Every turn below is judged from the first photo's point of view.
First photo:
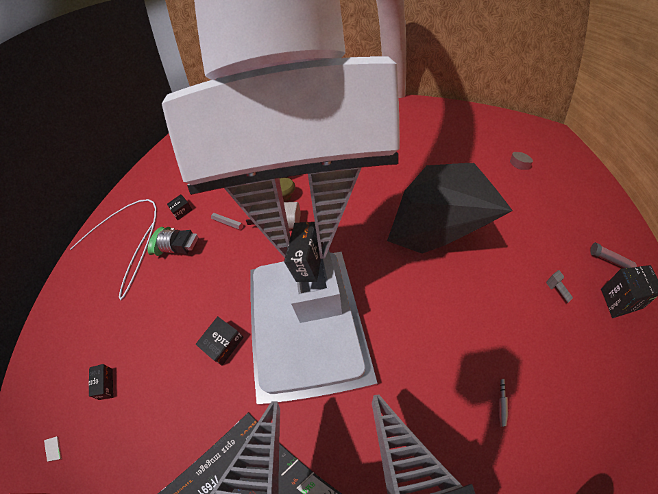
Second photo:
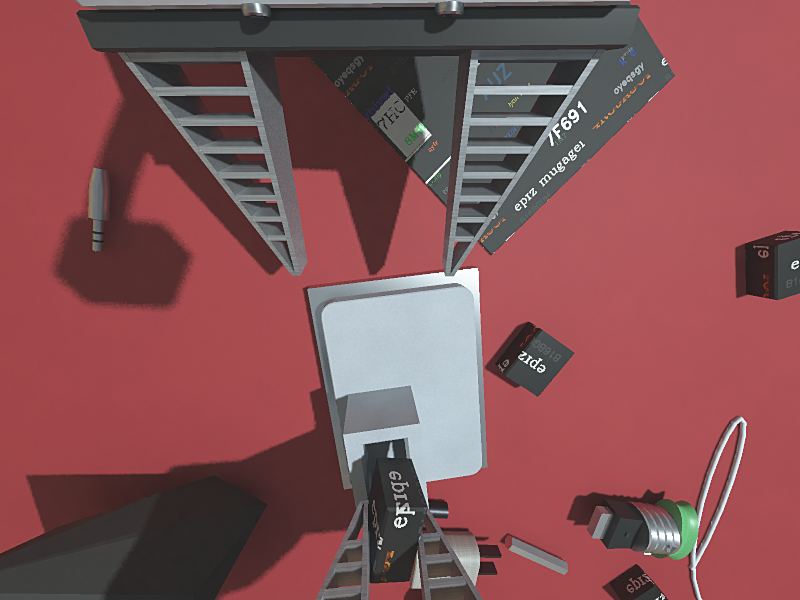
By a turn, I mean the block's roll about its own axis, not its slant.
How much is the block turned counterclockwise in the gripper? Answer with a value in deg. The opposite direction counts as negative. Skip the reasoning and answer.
-13.7
